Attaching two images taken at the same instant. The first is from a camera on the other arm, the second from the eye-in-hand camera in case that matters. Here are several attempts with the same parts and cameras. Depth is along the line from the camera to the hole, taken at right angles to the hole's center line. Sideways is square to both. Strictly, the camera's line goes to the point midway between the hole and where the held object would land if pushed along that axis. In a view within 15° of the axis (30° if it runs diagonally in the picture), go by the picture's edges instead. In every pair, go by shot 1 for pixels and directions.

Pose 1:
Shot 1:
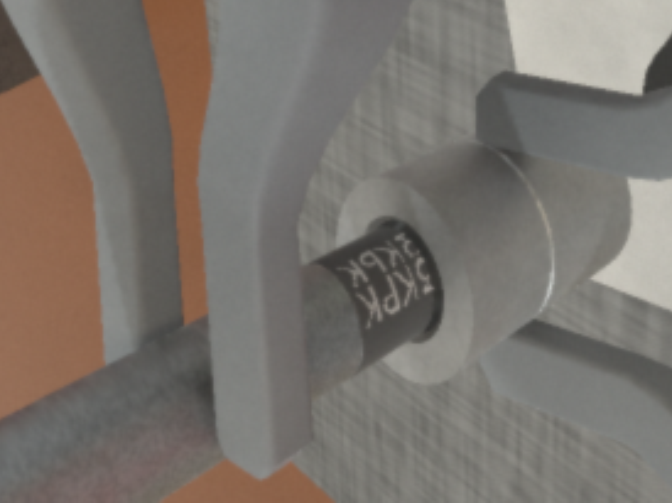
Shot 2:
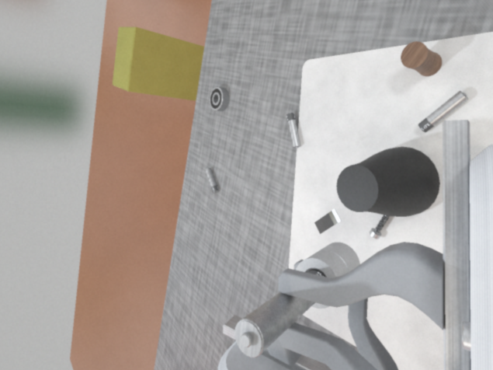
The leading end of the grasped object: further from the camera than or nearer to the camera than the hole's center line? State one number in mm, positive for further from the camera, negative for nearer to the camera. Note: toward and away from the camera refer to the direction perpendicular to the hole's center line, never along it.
0.0
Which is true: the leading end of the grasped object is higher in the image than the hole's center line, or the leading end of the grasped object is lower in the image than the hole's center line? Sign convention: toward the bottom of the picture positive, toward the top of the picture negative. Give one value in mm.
0.0
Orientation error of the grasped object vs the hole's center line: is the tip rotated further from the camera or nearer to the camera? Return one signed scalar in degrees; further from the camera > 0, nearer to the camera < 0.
0
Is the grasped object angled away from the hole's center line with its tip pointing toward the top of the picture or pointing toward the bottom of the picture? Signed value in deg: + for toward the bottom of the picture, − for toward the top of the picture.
0

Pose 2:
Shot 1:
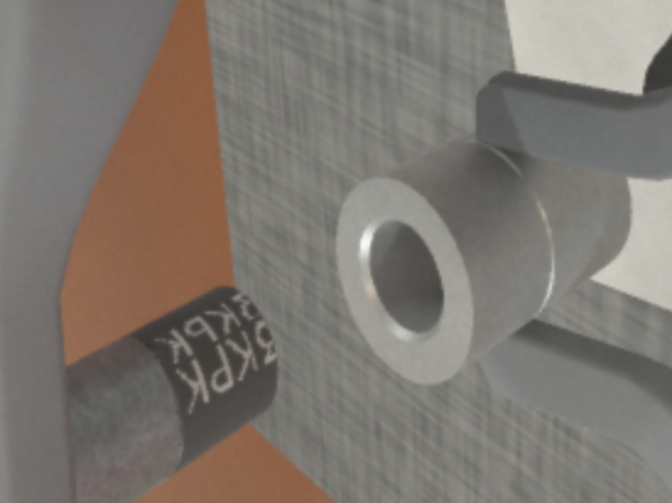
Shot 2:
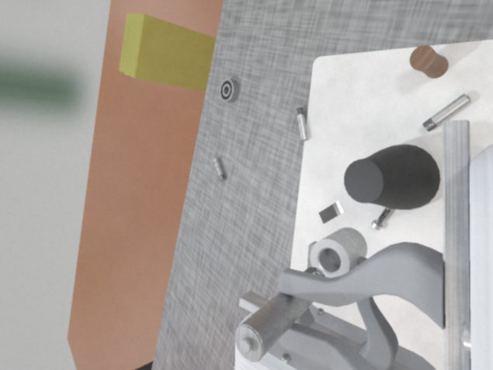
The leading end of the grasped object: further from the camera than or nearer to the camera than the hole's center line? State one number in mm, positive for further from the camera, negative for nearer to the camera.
-2.3
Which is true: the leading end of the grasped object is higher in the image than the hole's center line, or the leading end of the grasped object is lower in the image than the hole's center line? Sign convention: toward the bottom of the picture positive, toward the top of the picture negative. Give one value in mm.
-1.5
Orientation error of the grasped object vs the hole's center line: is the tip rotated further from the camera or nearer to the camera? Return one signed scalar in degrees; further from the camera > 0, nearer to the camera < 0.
4
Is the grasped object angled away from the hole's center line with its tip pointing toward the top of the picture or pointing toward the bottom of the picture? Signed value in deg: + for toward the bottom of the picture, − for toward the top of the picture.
-2

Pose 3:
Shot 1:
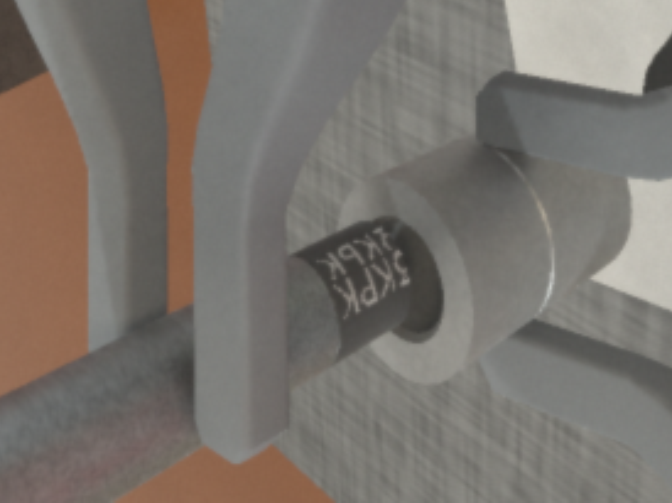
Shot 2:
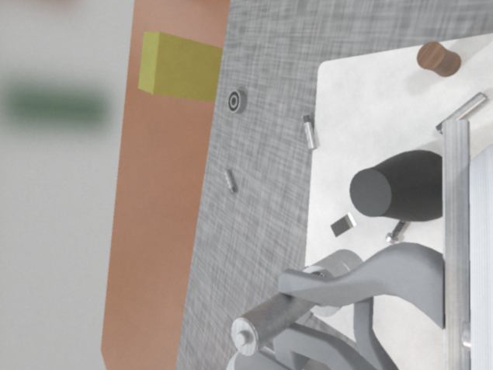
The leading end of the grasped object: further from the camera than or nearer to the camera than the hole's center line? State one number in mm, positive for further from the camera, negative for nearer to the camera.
2.4
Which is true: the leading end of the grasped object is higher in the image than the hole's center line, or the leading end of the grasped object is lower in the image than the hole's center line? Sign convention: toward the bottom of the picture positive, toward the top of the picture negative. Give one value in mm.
-1.6
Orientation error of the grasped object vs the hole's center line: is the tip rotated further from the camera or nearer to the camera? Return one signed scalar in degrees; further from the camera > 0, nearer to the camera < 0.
0
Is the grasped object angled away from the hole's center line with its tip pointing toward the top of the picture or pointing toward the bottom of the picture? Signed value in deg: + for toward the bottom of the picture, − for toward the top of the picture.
0

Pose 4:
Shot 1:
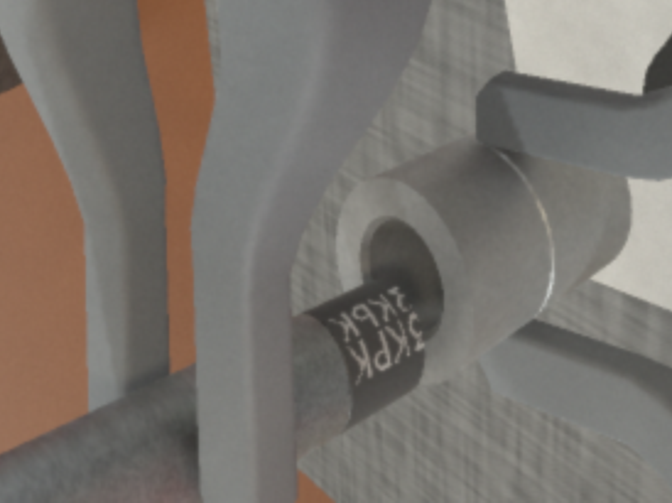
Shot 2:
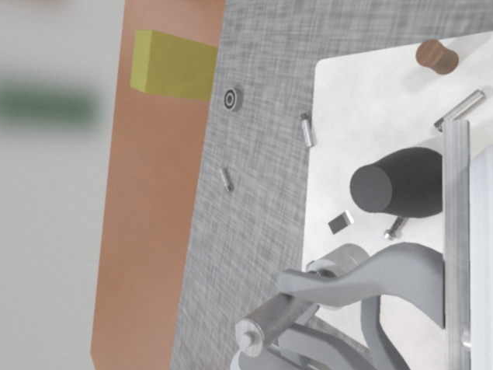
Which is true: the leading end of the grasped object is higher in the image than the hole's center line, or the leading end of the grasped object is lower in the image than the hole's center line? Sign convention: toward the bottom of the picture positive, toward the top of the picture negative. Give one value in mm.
4.0
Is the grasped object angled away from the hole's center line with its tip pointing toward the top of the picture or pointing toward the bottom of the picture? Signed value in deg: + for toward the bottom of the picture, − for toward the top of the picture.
3

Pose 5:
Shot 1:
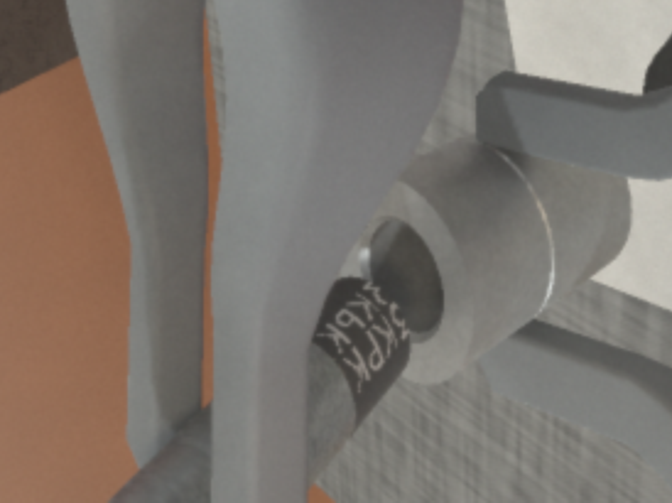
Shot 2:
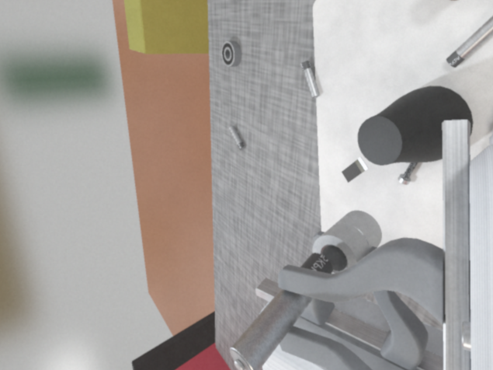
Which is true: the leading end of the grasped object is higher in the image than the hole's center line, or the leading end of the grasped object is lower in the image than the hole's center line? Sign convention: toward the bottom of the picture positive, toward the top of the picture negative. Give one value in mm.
2.2
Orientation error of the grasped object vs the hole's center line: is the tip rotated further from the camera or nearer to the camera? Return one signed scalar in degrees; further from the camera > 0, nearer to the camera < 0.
9
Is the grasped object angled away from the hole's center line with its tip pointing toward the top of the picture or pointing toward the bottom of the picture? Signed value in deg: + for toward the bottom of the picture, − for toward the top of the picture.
-12
